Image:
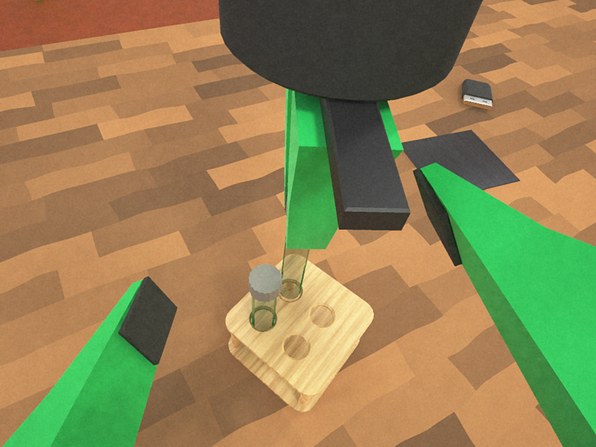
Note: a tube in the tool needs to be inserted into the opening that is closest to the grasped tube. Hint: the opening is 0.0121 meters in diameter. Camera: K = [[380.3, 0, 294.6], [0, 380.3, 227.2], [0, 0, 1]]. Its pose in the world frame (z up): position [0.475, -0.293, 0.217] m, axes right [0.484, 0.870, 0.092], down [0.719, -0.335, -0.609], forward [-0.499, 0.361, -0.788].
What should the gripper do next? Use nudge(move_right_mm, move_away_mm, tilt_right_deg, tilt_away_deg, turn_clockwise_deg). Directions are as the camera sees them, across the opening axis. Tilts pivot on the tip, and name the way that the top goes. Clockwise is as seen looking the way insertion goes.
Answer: nudge(0.0, 0.0, 0, 0, 0)

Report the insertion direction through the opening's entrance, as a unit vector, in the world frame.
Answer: [0.00, 0.00, -1.00]

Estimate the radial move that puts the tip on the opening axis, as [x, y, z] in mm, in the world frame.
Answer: [0.0, 0.0, 0.0]
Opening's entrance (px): [289, 290]
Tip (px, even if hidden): [289, 290]
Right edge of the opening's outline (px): [300, 292]
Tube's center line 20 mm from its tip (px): [293, 270]
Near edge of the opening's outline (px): [288, 300]
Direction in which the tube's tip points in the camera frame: [-0.09, 0.61, 0.78]
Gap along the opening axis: 0.2 mm
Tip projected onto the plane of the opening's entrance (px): [289, 290]
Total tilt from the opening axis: 0°
